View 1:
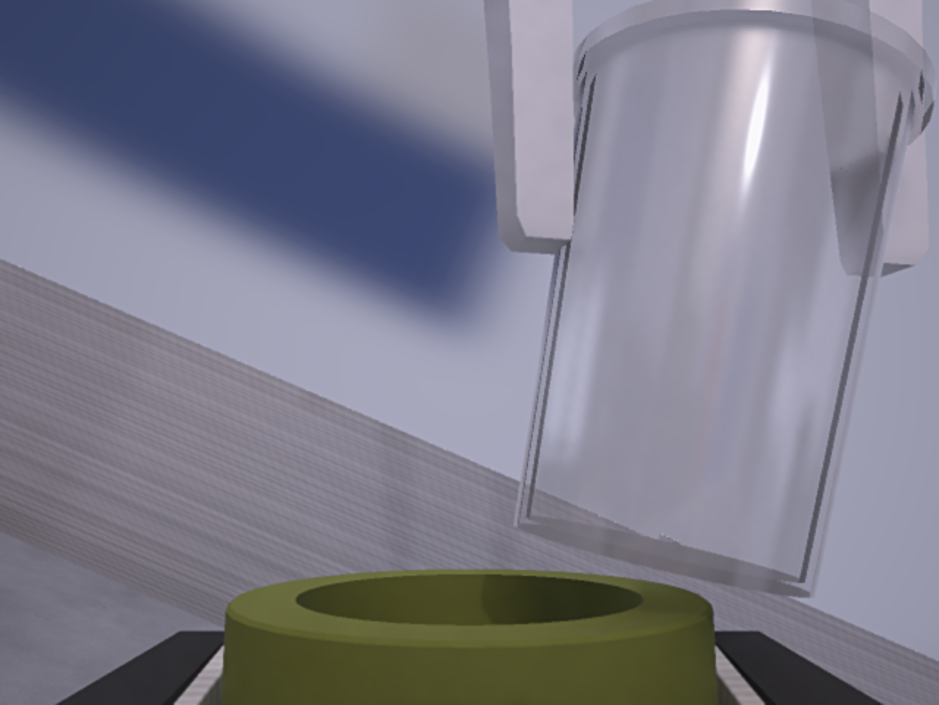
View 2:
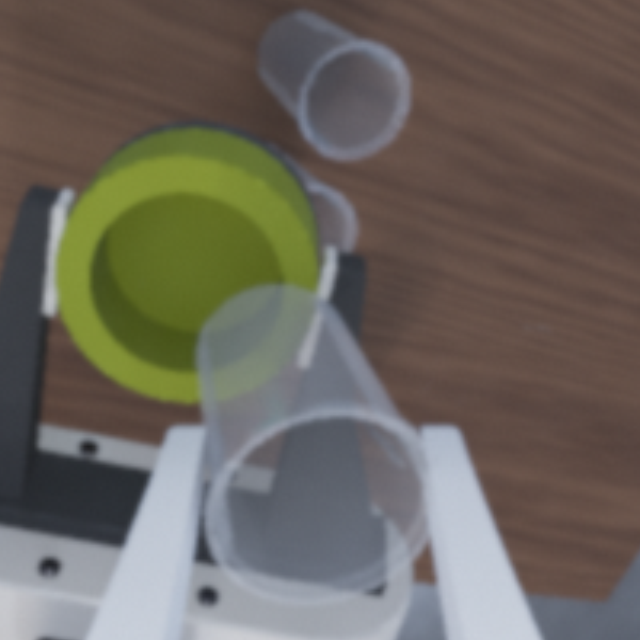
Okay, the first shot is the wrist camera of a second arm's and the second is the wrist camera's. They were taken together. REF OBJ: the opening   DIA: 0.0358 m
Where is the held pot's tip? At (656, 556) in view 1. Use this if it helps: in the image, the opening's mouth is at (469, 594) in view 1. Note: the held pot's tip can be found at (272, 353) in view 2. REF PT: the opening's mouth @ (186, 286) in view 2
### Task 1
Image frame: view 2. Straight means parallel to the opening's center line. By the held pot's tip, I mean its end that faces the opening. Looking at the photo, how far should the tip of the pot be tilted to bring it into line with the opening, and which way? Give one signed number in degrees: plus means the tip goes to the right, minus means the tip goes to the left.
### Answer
12°
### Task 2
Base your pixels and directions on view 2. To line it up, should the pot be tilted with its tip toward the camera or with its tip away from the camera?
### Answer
Tilt it 2° with its tip away from the camera.
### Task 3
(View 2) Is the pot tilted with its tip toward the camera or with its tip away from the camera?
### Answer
It's tilted 2° with its tip toward the camera.
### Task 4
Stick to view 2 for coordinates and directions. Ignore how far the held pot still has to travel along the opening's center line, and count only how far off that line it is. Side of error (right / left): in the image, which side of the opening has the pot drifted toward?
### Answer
Right
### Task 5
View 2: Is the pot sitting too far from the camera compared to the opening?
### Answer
Yes
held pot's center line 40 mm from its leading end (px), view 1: (725, 167)
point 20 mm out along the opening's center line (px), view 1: (469, 404)
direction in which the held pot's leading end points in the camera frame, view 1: [-0.21, 0.97, -0.13]
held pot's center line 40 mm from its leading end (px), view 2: (315, 480)
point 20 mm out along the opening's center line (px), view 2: (173, 330)
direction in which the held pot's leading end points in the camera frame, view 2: [-0.20, -0.48, 0.85]
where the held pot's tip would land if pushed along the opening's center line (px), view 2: (273, 342)
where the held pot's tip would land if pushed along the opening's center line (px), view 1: (658, 605)
